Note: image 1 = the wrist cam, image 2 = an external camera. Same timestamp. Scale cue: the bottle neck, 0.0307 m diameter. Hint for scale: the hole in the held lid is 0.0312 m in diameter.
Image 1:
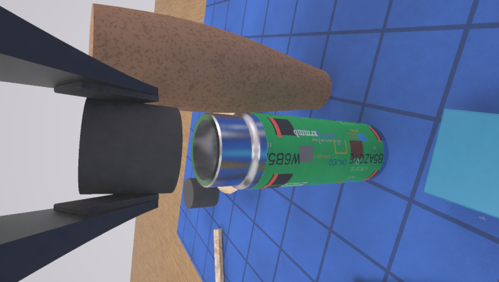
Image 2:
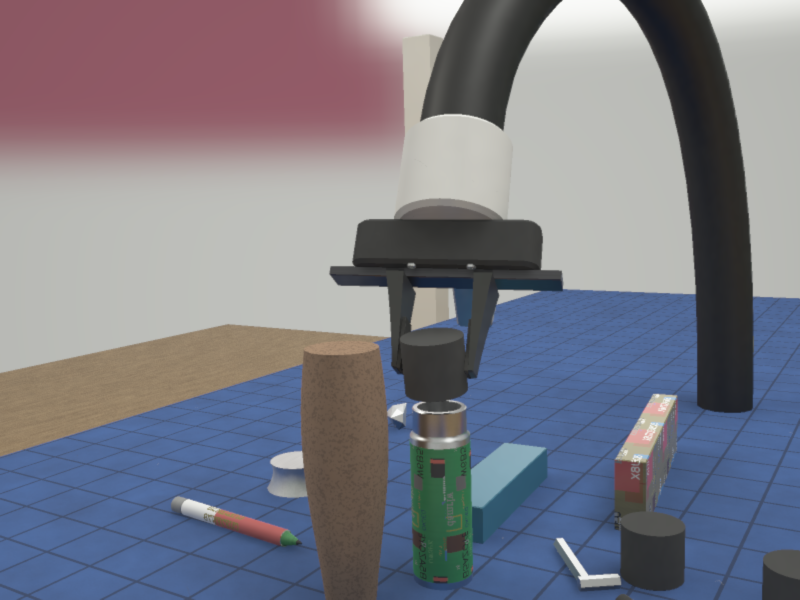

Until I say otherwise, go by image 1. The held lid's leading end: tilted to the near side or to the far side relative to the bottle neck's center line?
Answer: near side
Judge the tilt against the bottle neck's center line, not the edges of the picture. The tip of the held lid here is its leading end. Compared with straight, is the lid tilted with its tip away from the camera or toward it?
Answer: It's tilted with its tip toward the camera.
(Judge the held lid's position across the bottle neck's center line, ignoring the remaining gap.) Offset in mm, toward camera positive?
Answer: -7.0 mm
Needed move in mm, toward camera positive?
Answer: 7.0 mm
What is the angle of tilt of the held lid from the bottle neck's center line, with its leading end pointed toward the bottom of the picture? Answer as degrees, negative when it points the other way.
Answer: 2
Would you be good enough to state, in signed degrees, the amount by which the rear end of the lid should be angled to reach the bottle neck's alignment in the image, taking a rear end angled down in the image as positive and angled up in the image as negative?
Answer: +2°
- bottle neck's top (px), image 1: (204, 149)
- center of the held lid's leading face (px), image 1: (173, 150)
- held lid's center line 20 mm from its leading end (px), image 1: (119, 147)
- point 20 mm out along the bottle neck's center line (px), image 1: (153, 149)
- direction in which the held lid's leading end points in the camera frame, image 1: [0.90, 0.06, 0.43]
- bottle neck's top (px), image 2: (439, 406)
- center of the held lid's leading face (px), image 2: (436, 391)
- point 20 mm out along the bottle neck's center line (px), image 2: (438, 371)
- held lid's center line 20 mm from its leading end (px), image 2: (433, 356)
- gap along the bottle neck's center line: 10.6 mm
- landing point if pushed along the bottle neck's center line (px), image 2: (437, 409)
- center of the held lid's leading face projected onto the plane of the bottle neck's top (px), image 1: (197, 150)
